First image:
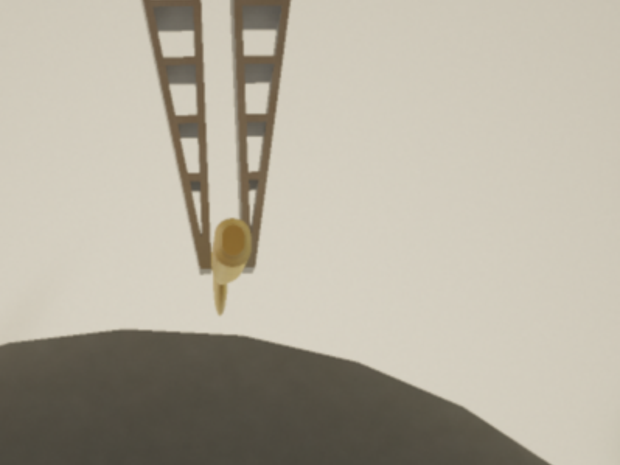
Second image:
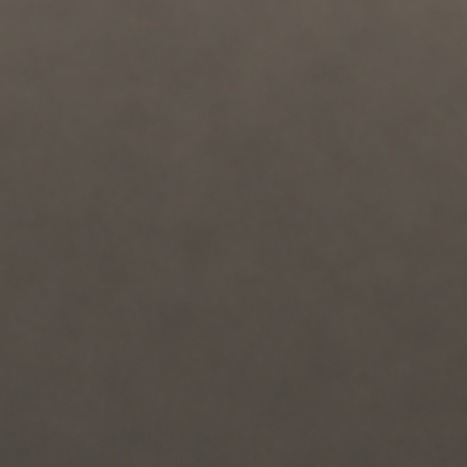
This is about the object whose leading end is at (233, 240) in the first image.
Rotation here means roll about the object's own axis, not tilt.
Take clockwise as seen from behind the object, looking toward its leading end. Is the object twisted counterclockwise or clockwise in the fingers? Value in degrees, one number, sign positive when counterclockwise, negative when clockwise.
1.8
